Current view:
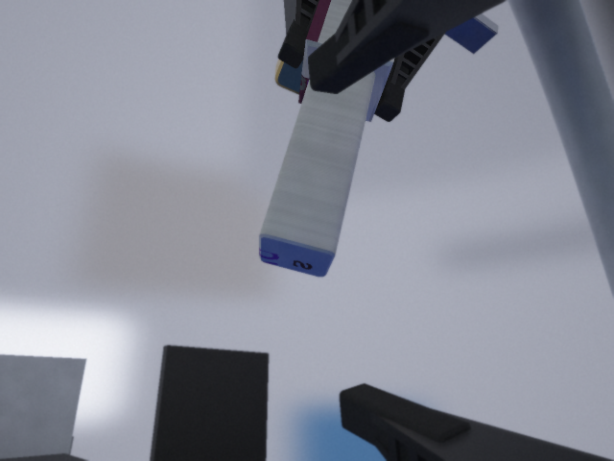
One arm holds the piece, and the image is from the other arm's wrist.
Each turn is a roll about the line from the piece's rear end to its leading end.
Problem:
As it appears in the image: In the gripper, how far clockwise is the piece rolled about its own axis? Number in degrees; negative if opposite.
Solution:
-19
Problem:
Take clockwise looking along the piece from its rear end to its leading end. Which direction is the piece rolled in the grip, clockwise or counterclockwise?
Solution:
Clockwise
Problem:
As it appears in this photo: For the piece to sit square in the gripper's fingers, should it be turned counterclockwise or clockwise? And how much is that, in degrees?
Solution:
Clockwise, 19°
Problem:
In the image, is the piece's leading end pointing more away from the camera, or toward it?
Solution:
Toward
